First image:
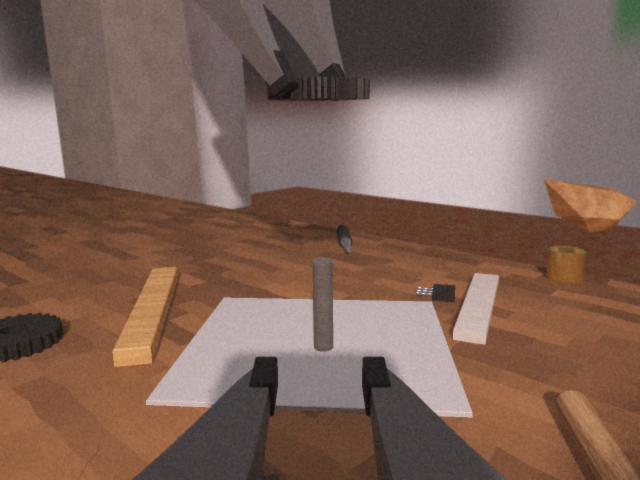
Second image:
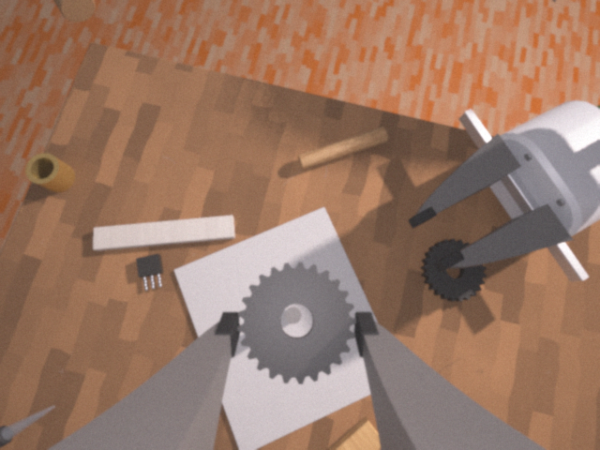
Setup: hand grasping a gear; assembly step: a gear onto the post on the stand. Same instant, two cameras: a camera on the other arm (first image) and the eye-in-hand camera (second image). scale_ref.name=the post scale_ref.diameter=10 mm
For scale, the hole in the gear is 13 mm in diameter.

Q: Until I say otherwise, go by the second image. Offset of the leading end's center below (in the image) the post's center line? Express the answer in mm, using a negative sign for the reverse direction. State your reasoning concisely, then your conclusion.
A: Leading end at (296, 320), post at (293, 315)
Gap along the axis ≈ 75.7 mm
Pushed straight on, it lands at (294, 316)
Its miss has a component of 0.9 px toward the bottom of the picture
Scale that way ≈ 1.72 px/mm
Offset = 0.9 / 1.72 = 0.5 mm
=> 0.5
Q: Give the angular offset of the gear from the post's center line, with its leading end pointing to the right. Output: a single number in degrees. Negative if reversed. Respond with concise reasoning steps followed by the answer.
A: Leading end at (296, 320)
10 mm back along its center line: (297, 321)
If it were straight, that would be at (297, 321)
The difference has a component of 0.0 px to the right
At about 2.64 px/mm, that's 0.0 / 2.64 = 0.0 mm
Its tail end leans asin(0.0 / 10) = 0° that way
=> 0
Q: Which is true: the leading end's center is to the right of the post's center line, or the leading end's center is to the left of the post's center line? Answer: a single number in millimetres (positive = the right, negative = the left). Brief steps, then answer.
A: Leading end at (296, 320), post at (293, 315)
Gap along the axis ≈ 75.7 mm
Pushed straight on, it lands at (294, 316)
Its miss has a component of 1.8 px to the right
Scale that way ≈ 1.67 px/mm
Offset = 1.8 / 1.67 = 1.1 mm
=> 1.1
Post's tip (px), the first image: (322, 260)
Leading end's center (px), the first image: (318, 99)
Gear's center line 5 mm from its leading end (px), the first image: (318, 87)
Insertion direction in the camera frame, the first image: [0.01, 0.97, 0.25]
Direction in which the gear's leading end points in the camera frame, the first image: [0.01, 0.97, 0.25]
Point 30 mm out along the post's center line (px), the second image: (293, 316)
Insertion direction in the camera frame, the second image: [-0.02, 0.22, 0.98]
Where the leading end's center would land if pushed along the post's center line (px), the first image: (320, 261)
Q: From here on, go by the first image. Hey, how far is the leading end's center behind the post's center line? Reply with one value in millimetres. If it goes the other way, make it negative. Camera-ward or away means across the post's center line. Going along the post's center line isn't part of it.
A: -0.7
